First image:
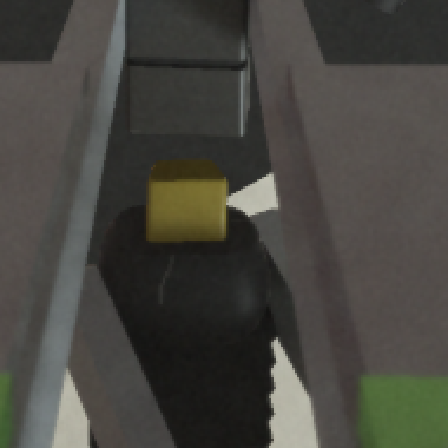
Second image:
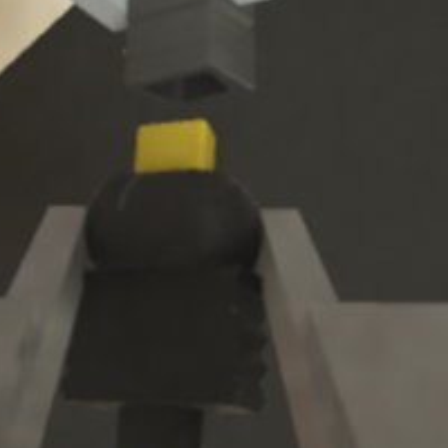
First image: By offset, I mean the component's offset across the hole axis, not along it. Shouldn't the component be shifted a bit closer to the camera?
No

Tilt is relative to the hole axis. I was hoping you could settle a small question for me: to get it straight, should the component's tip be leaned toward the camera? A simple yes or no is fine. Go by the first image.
Yes
